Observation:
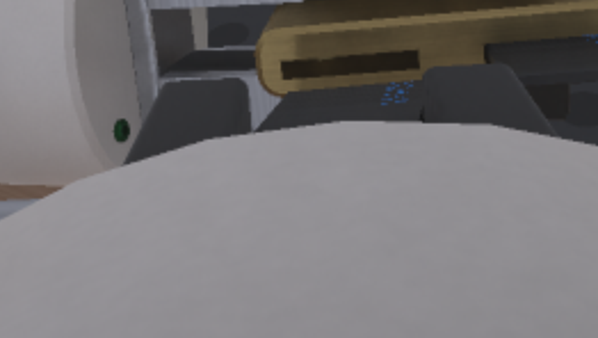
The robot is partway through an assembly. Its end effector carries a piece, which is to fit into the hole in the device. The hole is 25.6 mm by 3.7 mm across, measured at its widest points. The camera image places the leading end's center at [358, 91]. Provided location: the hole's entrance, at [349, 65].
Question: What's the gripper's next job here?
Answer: Tilt the piece's rear end 6° right and 2° away from the camera, pivoting on its leading end. Twist it 2° clockwise, as seen from its rear end. Move the piece 2 mm left. Then push it straight in.
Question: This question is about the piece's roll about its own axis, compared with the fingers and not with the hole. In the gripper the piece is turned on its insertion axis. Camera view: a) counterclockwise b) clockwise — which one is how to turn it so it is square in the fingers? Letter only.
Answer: b
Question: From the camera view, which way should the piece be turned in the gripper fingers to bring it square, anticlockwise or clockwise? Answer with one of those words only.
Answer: clockwise
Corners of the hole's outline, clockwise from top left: [280, 61], [418, 49], [420, 69], [282, 80]
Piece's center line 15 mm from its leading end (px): [346, 113]
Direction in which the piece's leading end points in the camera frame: [0.21, -0.12, 0.97]
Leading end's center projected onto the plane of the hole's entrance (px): [360, 67]
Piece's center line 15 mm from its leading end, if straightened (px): [356, 119]
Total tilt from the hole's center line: 7°
